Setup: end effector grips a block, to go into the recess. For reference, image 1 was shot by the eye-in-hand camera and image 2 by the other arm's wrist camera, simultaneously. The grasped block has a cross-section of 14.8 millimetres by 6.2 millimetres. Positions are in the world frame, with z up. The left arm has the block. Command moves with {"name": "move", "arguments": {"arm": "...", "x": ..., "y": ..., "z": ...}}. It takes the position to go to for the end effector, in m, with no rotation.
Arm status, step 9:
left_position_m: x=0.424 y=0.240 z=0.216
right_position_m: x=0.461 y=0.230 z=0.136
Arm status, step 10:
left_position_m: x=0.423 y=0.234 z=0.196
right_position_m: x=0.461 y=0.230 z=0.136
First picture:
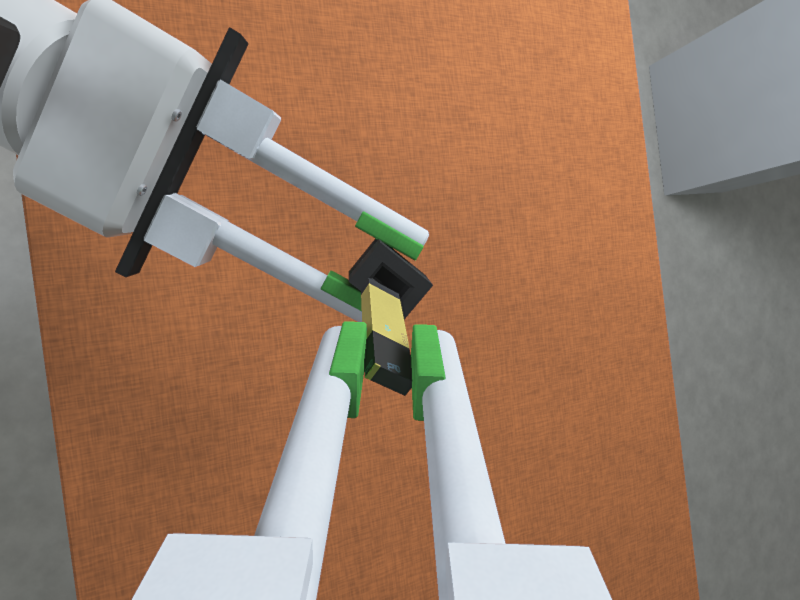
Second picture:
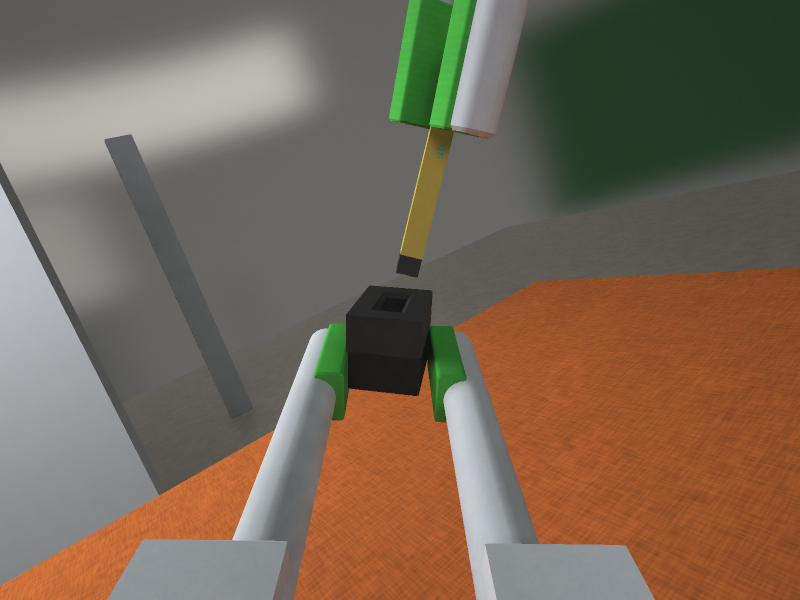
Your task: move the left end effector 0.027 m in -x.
{"name": "move", "arguments": {"arm": "left", "x": 0.396, "y": 0.234, "z": 0.196}}
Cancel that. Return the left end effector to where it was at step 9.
{"name": "move", "arguments": {"arm": "left", "x": 0.424, "y": 0.240, "z": 0.216}}
